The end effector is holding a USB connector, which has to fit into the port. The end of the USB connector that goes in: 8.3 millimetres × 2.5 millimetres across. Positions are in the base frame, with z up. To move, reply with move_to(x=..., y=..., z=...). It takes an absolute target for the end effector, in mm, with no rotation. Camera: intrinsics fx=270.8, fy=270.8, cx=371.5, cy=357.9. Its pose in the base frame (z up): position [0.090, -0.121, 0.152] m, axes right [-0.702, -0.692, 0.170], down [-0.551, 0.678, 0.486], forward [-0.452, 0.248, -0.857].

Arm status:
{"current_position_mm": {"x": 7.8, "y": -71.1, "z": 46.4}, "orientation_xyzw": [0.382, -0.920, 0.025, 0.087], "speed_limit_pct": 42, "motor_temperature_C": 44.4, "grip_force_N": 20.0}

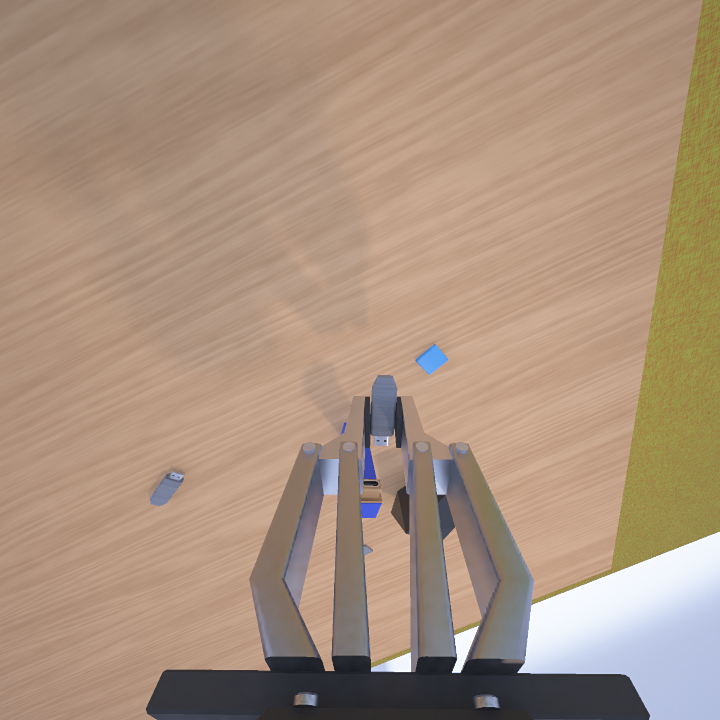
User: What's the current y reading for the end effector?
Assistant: -71.1
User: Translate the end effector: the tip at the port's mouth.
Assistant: move_to(x=-4.3, y=-49.8, z=51.1)
